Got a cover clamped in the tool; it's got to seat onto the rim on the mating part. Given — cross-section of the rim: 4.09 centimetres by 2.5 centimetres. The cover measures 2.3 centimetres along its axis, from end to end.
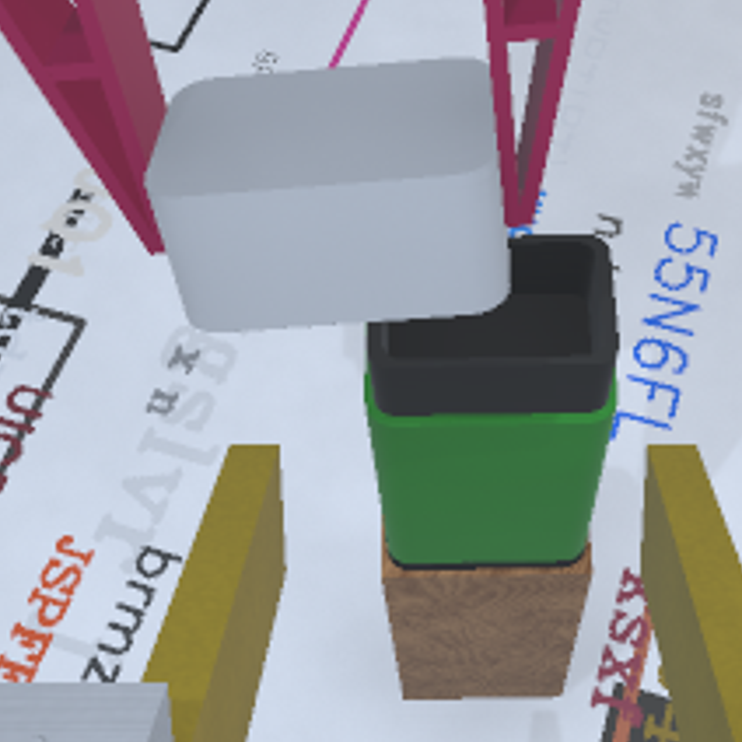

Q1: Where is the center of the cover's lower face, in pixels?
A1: x=352, y=258

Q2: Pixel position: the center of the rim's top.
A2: x=491, y=298

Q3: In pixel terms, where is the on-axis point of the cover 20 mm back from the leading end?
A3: x=328, y=139

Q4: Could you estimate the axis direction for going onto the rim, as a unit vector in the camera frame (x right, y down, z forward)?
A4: [0.00, 0.54, 0.84]

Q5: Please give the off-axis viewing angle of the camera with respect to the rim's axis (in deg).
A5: 31.0°

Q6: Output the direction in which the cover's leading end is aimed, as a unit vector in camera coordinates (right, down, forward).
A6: [0.10, 0.77, 0.63]

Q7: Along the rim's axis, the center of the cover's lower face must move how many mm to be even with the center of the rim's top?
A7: 29.7 mm

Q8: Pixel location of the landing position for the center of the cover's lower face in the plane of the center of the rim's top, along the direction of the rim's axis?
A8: x=366, y=358

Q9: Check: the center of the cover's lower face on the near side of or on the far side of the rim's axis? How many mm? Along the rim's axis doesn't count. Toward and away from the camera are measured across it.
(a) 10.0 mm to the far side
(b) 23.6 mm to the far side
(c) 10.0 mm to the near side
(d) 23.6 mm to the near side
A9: c

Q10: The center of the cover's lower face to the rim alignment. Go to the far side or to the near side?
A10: Far side

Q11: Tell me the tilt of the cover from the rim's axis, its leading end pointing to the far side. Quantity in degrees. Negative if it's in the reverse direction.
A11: -18.6

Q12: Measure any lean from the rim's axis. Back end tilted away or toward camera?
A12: away

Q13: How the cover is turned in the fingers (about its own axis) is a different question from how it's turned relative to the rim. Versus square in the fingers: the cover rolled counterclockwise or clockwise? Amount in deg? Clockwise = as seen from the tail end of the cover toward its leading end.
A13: 0.0°

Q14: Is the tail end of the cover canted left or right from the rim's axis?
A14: Left
